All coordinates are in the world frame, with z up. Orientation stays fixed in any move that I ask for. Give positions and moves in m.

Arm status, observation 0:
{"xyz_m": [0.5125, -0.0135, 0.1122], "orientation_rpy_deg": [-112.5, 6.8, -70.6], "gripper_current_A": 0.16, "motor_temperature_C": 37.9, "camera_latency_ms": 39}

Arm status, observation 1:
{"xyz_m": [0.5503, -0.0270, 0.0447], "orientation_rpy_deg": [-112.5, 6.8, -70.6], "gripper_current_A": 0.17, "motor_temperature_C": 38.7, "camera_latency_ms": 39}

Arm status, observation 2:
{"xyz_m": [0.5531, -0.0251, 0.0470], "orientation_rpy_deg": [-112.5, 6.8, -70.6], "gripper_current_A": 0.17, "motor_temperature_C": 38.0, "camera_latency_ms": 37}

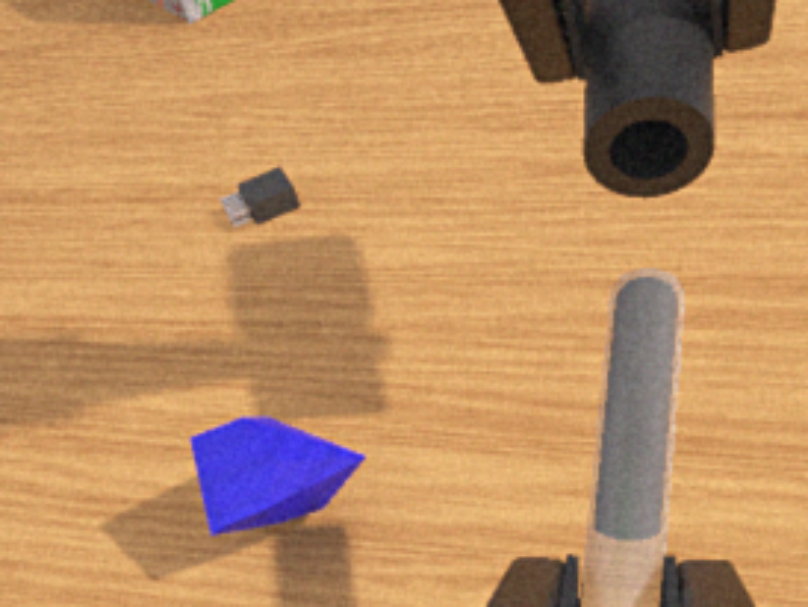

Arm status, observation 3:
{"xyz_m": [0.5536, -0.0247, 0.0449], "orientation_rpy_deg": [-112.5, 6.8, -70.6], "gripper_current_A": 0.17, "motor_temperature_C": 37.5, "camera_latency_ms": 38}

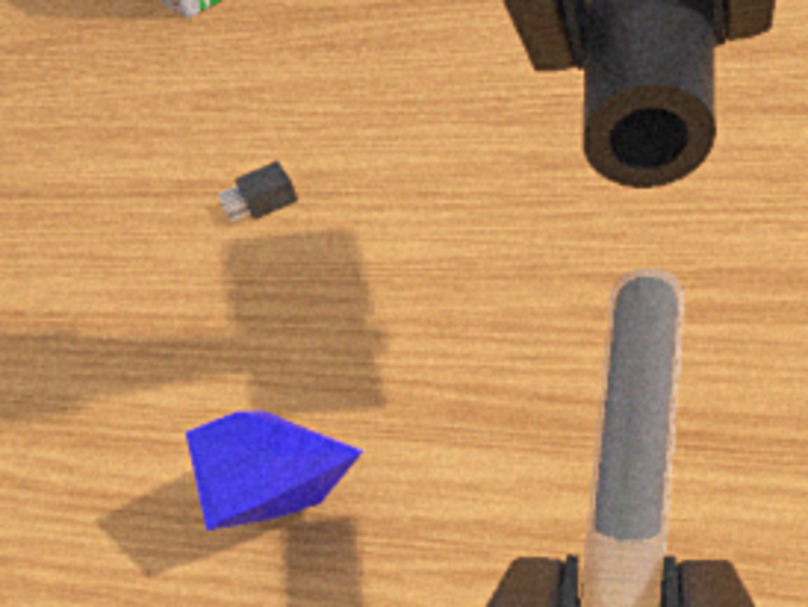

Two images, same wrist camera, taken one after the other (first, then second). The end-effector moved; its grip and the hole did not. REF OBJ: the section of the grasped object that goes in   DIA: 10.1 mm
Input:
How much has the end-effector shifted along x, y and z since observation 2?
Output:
[0.0005, 0.0004, -0.0021]
